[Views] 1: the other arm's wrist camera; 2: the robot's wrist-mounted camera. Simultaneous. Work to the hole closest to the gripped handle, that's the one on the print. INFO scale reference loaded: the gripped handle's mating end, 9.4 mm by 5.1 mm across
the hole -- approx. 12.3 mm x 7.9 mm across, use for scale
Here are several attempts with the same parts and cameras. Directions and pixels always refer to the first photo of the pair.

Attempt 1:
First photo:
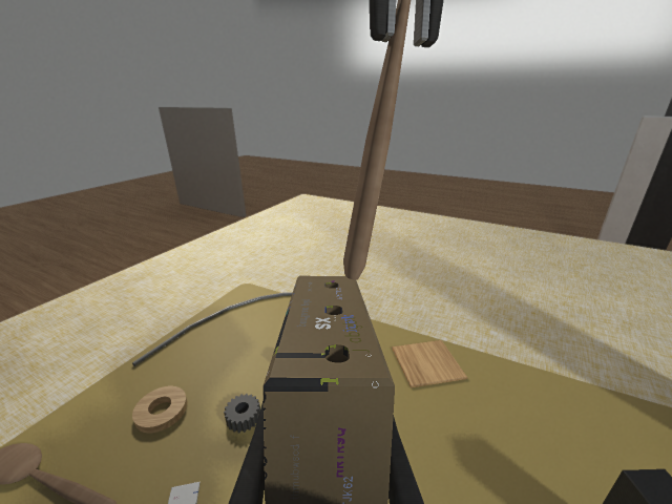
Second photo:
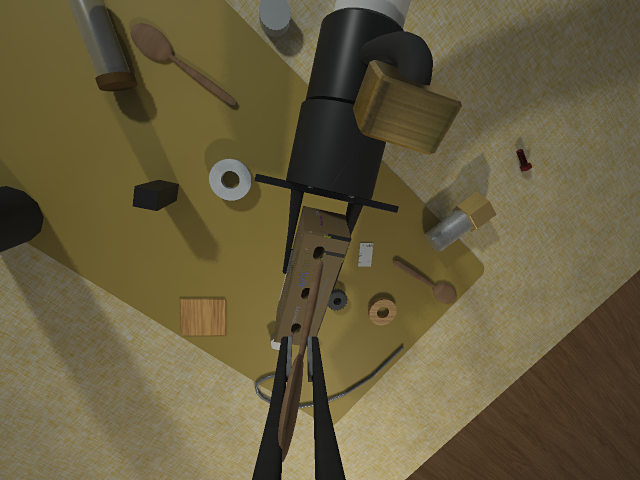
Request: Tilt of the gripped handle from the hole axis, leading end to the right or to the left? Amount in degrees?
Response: 9° left
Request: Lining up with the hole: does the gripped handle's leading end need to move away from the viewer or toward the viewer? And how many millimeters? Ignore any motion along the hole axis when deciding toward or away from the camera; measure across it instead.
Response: 9.4 mm away
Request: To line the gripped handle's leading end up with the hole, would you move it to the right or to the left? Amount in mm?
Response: 3.6 mm left
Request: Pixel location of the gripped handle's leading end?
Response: (351, 277)
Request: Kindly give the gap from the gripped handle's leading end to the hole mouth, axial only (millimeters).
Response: 28.0

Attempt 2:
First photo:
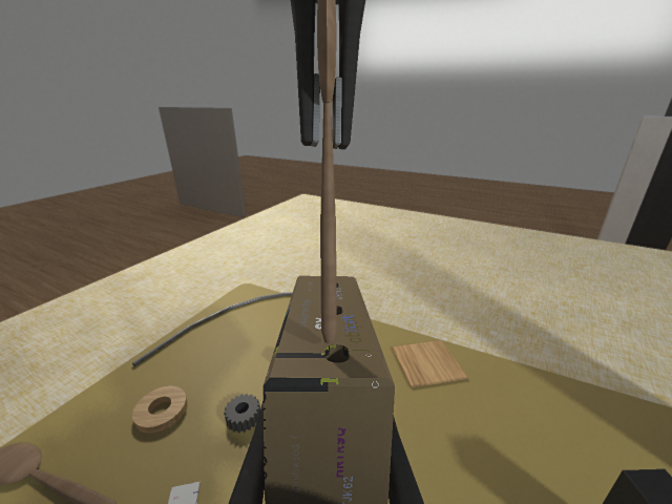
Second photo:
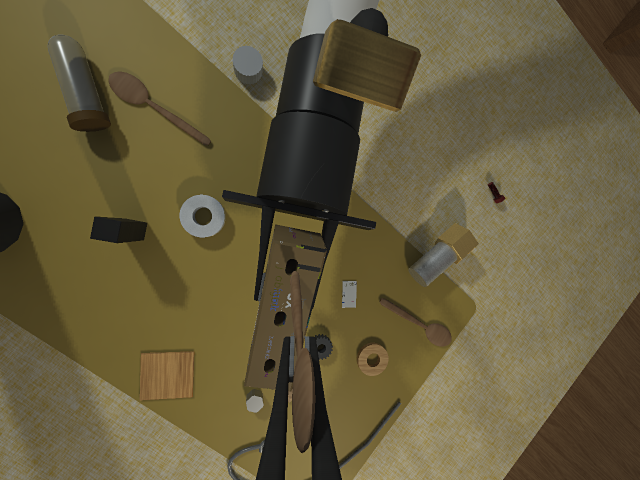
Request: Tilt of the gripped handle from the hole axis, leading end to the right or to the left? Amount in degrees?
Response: 2° right
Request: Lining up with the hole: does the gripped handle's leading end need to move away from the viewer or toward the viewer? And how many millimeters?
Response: 3.8 mm toward
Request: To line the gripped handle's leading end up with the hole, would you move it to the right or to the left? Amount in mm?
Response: 2.8 mm right
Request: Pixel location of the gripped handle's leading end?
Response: (328, 340)
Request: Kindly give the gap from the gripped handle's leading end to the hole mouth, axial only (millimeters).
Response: 2.6

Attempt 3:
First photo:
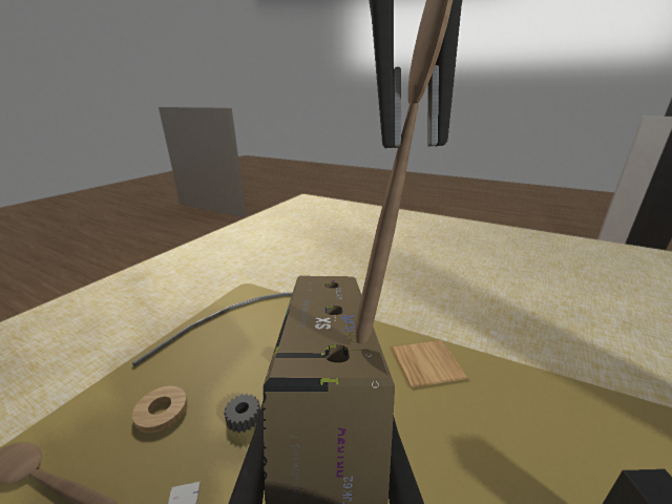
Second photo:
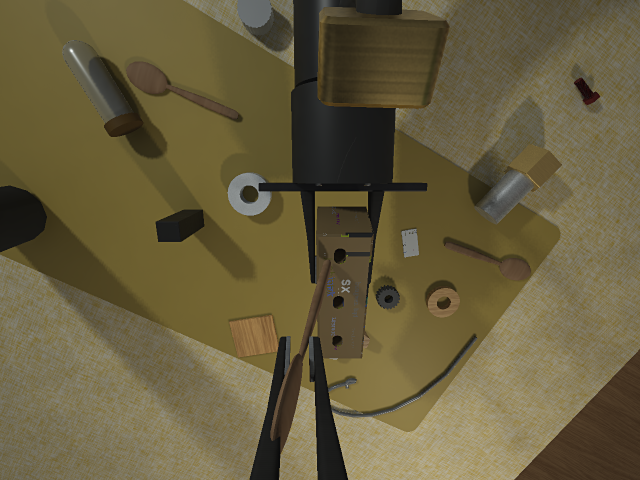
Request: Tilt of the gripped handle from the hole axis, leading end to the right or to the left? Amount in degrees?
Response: 10° left
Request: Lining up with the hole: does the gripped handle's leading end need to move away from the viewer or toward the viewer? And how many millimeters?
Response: 3.9 mm toward
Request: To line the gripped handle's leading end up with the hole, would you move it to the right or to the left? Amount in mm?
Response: 7.5 mm left
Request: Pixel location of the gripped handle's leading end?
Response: (360, 340)
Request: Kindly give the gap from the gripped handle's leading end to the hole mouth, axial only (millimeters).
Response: 2.9

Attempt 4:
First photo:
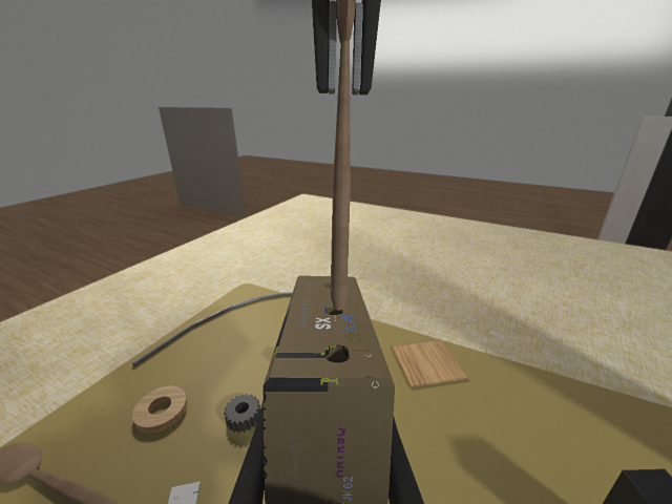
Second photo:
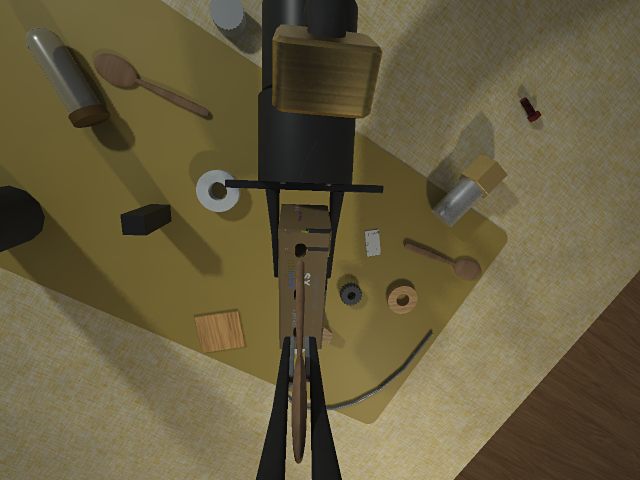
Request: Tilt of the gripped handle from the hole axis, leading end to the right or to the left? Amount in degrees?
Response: 0°
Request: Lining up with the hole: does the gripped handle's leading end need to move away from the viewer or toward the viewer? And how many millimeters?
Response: 0.0 mm
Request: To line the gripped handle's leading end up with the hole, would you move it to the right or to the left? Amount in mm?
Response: 0.0 mm
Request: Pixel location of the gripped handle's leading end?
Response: (338, 307)
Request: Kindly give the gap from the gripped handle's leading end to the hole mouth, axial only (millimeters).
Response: 15.7

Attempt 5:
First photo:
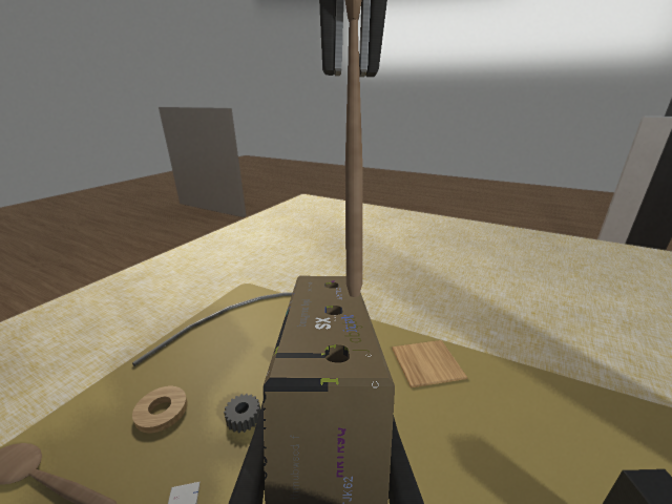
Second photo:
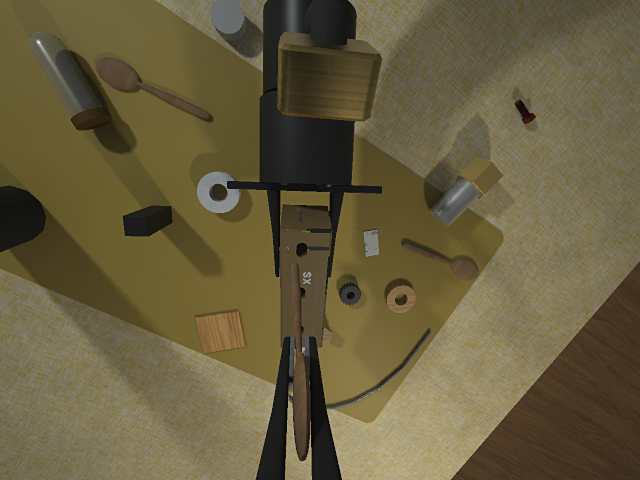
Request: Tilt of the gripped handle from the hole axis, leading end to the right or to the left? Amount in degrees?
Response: 2° right
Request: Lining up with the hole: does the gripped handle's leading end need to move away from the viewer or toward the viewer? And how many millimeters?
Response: 0.3 mm toward
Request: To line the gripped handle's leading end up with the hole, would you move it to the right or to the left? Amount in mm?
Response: 5.0 mm left
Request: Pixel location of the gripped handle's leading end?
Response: (354, 294)
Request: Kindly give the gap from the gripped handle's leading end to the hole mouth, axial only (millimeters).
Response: 20.1
